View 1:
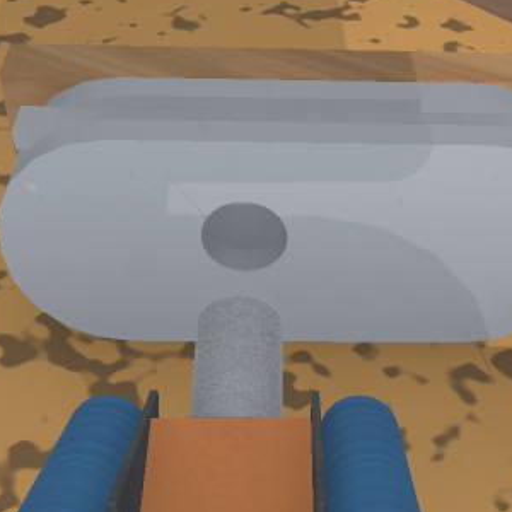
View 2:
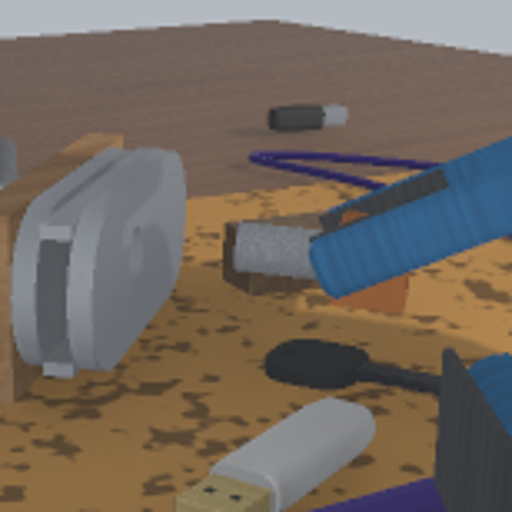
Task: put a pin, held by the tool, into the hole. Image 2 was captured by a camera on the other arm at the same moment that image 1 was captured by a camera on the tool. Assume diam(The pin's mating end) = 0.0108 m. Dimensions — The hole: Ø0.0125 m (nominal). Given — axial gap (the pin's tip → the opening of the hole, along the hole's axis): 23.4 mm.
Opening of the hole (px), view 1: (244, 237)
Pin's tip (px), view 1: (239, 327)
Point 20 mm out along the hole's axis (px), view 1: (239, 329)
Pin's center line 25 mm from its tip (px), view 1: (233, 485)
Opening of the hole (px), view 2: (136, 253)
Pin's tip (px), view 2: (238, 245)
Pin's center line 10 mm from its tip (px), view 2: (283, 251)
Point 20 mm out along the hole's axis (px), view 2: (223, 259)
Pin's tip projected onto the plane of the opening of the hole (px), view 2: (136, 238)
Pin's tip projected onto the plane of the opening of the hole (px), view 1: (245, 218)

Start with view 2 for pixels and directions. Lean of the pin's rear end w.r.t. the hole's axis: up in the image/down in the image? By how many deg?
Down, 2°

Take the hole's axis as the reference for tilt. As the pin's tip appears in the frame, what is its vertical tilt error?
Tip tilted up

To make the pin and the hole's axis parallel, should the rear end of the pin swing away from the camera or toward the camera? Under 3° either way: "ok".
ok

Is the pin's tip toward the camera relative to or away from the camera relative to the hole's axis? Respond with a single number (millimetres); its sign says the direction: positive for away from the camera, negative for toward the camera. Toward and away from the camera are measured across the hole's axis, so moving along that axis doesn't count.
-0.6

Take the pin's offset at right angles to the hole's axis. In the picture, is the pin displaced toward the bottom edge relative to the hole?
No

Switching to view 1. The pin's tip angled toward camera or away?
toward

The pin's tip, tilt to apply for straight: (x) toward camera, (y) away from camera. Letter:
y
